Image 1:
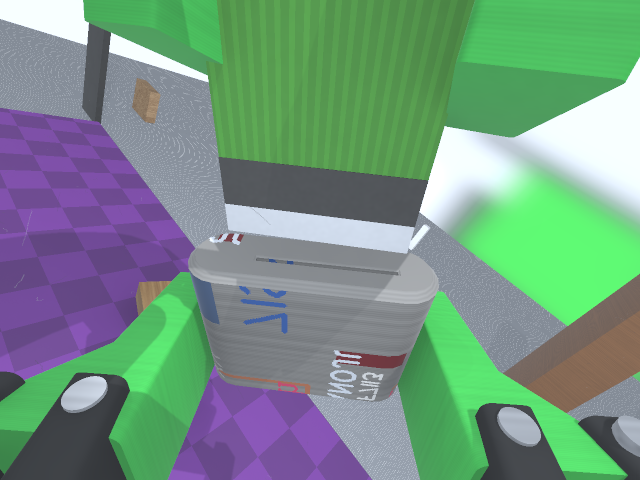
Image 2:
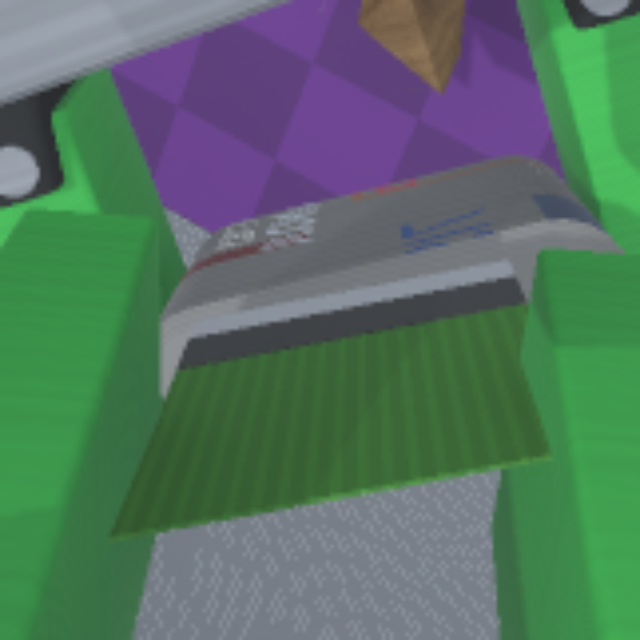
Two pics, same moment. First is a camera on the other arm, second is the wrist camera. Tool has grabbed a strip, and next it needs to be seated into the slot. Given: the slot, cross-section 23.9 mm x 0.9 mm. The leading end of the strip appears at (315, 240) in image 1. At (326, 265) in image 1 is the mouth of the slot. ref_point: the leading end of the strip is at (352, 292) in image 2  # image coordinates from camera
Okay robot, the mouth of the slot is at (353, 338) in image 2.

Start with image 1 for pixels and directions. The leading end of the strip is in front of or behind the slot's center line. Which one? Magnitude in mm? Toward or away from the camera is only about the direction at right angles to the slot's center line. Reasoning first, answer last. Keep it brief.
Image 1: leading end at (315, 240), slot at (326, 265)
Image 2: leading end at (352, 292), slot at (353, 338)
Let g be the gap along the axis, d the offset away from image 1's camera, and s the offset to the right in image 1
s ≈ -1.9 mm
In image 1 it looks 3.0 mm out along the axis: 0.75 g + 0.67 d + 0.02 s = 3.0
In image 2 it looks -3.3 mm out along the axis: 0.31 g + 0.9 d + 0.3 s = -3.3
Solving: g = 9.8 mm, d = -6.4 mm
=> In front, 6.4 mm

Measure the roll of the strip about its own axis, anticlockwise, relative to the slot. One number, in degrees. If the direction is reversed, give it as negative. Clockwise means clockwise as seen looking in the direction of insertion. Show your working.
Across its leading end, its midline runs from (233, 229) to (402, 252)
Matched to the slot, that would run from (231, 232) to (401, 249)
So it's rolled about 3° clockwise
=> -3

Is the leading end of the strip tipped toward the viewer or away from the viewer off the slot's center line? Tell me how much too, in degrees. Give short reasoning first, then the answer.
If it were straight, the strip would be seen about 53° from end-on
It's seen about 54° from end-on
Its back end leans 54 - 53 = 1° away from the viewer, so its leading end points toward the viewer
=> Toward, 1°

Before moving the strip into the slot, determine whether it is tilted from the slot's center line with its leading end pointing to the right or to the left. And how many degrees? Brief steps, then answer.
Leading end at (315, 240)
20 mm back along its center line: (328, 64)
If it were straight, that would be at (327, 65)
The difference has a component of 0.3 px to the right
At about 10.99 px/mm, that's 0.3 / 10.99 = 0.0 mm
Its back end leans asin(0.0 / 20) = 0° that way
=> 0°

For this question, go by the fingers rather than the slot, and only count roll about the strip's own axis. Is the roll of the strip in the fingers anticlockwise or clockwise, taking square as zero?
Anticlockwise
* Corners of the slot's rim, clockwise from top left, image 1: (257, 256), (397, 270), (397, 274), (256, 259)
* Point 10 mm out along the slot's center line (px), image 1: (331, 214)
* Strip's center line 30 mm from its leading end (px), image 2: (347, 477)
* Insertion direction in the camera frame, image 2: [0.02, -0.11, 0.99]
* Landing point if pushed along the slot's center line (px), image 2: (354, 259)
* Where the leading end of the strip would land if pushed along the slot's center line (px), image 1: (312, 292)

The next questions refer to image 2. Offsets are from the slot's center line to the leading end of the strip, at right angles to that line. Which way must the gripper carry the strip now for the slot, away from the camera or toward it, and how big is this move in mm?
Away from the camera, 6.7 mm.

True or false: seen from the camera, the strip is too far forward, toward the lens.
True
